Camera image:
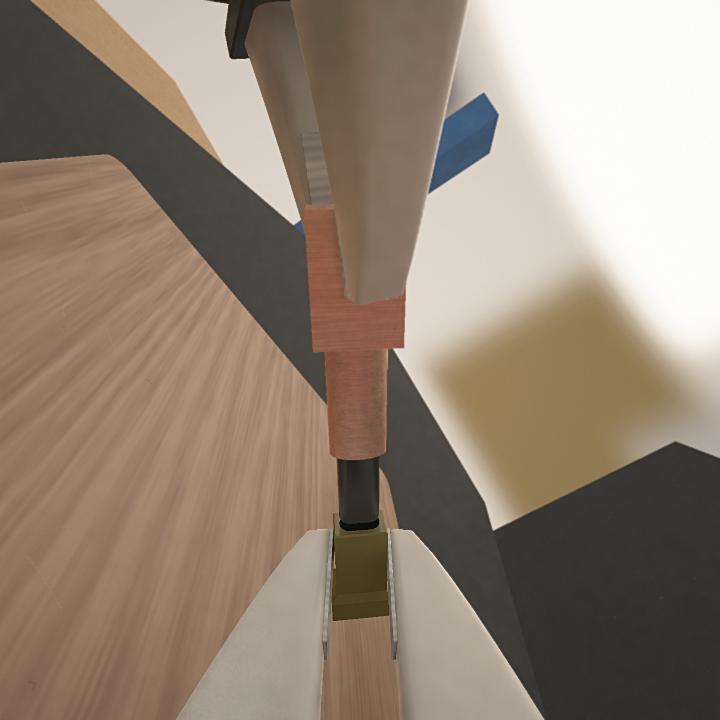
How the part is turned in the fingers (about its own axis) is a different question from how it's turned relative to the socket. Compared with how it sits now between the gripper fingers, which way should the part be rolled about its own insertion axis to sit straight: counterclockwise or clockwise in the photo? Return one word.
counterclockwise
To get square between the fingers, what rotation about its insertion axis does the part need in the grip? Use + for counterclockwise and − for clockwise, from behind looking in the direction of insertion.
13°
